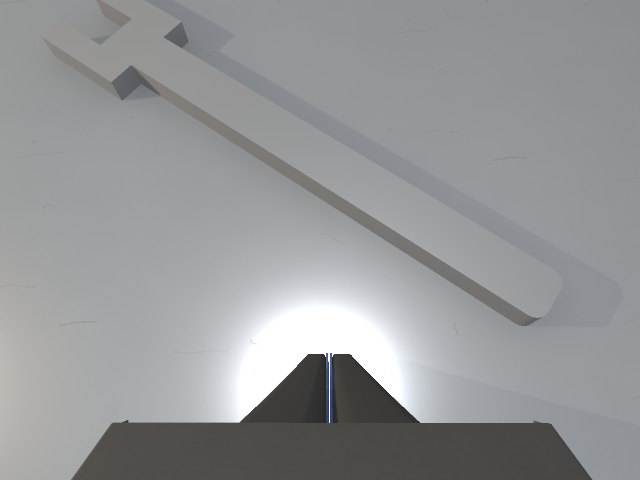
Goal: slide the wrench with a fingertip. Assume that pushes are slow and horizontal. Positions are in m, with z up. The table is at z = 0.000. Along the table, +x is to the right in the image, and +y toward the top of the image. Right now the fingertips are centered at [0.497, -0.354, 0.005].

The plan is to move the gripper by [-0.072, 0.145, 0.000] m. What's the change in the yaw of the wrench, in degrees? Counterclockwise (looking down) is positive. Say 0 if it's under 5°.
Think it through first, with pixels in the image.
The push goes from [329, 372] to [163, 36].
In the image, it goes mostly up.
The center of mass is at [258, 126].
The push's line passes left of the center of mass.
Pushing up, left of the center of mass, turns it clockwise.
Answer: -12

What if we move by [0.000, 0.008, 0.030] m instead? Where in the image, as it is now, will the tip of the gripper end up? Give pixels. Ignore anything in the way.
[328, 325]
